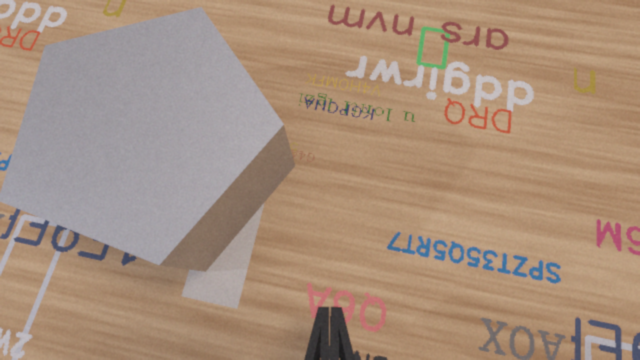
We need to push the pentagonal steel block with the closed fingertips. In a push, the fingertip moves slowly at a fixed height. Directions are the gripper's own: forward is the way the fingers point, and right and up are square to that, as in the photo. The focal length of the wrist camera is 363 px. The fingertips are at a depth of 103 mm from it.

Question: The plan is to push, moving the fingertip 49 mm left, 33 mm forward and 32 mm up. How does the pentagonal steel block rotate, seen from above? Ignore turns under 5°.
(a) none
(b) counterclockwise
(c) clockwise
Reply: a

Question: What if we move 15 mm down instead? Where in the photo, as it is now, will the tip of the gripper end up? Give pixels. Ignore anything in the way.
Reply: (329, 353)

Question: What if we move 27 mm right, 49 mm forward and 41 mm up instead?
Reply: (408, 122)

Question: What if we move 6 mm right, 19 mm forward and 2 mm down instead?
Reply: (348, 275)
